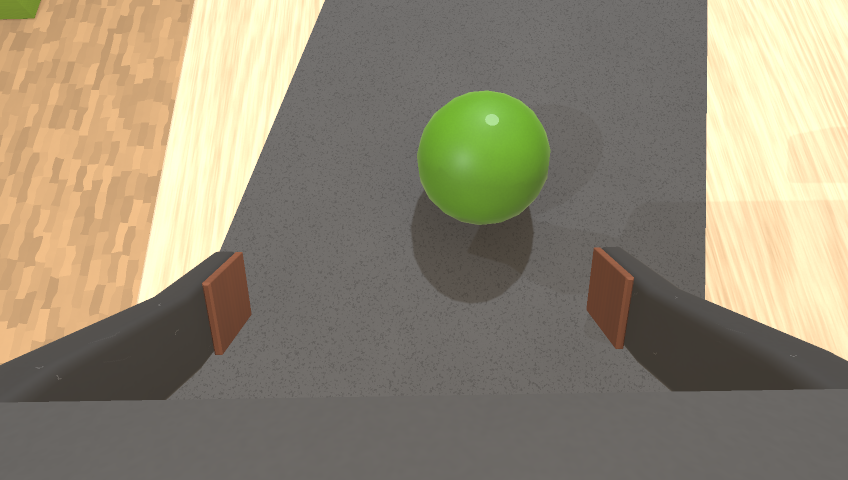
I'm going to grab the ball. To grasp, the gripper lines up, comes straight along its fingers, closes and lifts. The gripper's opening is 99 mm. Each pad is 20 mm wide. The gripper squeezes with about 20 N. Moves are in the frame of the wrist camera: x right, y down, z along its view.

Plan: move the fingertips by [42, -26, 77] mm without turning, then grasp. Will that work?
No.
